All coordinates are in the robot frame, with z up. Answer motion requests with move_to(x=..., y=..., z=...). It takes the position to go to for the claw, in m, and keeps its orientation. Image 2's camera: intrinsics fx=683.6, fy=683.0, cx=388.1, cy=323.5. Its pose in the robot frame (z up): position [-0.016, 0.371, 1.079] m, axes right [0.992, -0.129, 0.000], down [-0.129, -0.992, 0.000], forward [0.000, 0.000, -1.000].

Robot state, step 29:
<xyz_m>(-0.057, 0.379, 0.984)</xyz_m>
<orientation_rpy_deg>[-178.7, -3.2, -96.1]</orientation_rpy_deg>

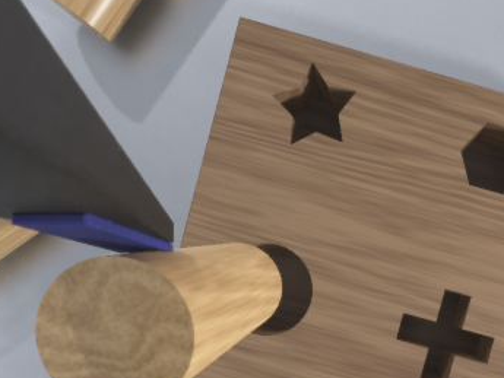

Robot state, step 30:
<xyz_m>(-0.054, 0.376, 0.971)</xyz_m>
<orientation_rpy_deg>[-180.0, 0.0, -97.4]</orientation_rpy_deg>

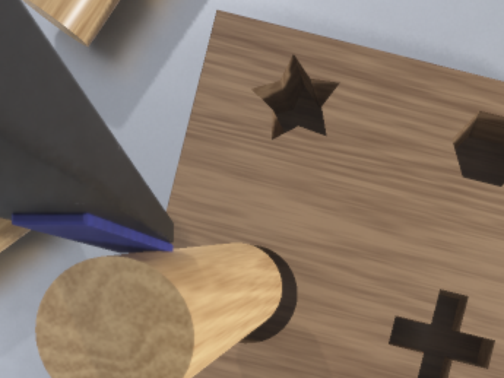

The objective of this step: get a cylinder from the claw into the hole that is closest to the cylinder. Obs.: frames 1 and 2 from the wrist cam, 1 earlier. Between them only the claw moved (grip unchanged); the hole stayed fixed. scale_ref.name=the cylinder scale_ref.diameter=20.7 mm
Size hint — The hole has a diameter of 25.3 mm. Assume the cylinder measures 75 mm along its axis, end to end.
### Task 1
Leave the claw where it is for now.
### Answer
move_to(x=-0.054, y=0.376, z=0.971)
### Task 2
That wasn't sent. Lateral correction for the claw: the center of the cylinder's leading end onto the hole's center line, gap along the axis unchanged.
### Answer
move_to(x=-0.054, y=0.375, z=0.971)
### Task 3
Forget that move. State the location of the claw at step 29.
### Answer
(-0.057, 0.379, 0.984)
